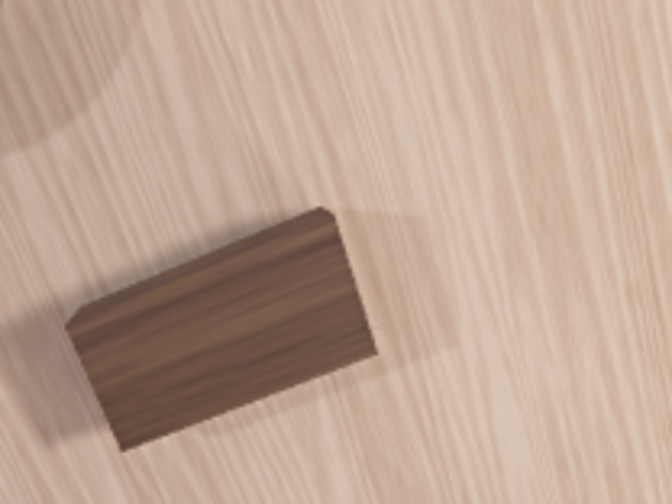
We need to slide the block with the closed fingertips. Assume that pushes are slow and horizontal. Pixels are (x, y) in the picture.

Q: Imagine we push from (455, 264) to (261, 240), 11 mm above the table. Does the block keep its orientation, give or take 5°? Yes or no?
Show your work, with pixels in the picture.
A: In the picture, it goes mostly left.
The center of mass is at (221, 329).
The push's line passes above the center of mass.
Pushing left, above the center of mass, turns it counterclockwise.
Answer: No
